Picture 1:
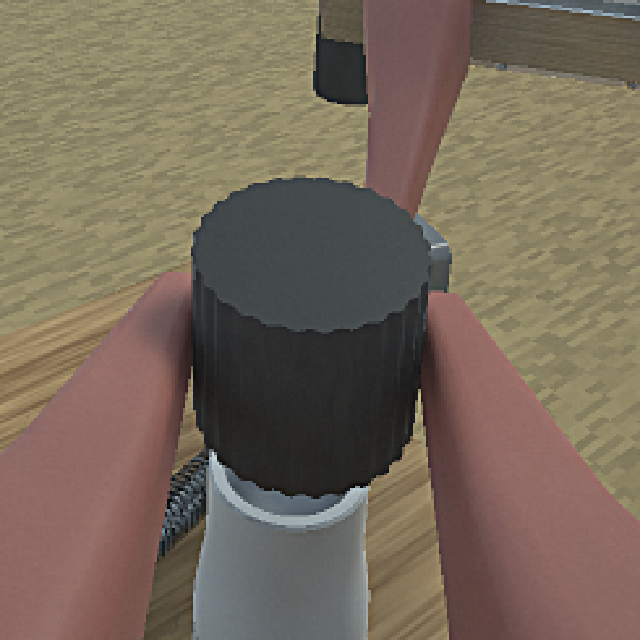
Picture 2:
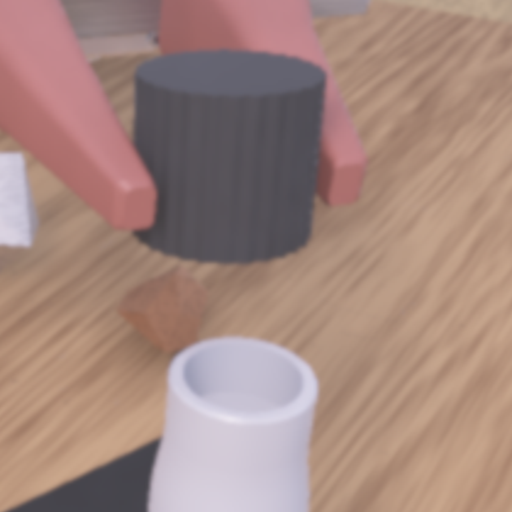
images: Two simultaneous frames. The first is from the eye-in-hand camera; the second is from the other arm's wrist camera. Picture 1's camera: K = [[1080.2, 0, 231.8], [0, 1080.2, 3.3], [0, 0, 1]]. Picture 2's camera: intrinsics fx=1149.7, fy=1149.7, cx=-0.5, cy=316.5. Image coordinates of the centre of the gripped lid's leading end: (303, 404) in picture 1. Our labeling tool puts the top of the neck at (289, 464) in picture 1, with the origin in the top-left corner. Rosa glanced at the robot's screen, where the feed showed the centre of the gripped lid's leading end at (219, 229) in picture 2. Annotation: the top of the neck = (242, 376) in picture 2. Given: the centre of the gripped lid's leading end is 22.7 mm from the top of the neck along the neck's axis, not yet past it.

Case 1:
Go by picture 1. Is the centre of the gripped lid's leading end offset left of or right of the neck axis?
Right
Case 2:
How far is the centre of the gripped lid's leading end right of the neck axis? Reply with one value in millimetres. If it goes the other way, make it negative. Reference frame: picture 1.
1.6
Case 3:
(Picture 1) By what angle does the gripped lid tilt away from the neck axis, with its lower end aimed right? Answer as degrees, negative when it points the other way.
1
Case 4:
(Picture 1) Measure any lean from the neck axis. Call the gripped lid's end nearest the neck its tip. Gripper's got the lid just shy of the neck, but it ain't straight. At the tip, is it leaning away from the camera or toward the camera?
Away
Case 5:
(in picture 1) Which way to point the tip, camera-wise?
Toward the camera.
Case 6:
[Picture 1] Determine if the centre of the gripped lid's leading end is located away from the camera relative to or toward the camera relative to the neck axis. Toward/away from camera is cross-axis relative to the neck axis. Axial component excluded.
Toward
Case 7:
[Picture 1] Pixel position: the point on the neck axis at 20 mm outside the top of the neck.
(295, 360)
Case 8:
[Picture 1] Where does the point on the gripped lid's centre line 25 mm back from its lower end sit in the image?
(310, 264)
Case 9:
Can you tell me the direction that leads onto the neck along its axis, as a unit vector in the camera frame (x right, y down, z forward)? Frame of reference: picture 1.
[-0.03, 0.94, 0.34]
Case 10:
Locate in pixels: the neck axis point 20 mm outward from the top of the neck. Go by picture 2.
(254, 278)
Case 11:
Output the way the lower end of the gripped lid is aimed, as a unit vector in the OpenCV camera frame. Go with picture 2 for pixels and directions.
[0.03, 0.90, 0.44]
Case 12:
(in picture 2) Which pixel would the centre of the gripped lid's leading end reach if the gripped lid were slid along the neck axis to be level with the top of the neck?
(209, 338)
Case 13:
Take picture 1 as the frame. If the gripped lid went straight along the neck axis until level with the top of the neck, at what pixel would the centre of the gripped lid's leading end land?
(295, 529)
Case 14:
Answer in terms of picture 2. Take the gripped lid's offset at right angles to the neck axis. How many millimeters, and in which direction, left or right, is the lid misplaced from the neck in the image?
6.6 mm, left
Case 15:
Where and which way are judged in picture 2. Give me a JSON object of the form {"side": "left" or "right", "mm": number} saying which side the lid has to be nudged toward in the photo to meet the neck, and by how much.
{"side": "right", "mm": 6.6}
